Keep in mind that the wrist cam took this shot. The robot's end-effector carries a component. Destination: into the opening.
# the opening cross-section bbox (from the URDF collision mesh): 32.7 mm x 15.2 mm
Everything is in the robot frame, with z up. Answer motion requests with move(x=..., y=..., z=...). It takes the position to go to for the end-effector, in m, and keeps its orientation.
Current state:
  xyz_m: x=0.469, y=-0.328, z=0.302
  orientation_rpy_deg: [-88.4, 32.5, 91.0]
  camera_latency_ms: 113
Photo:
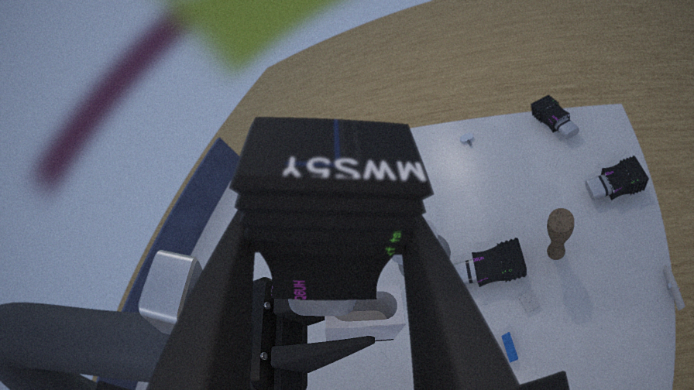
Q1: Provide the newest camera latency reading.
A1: 113 ms
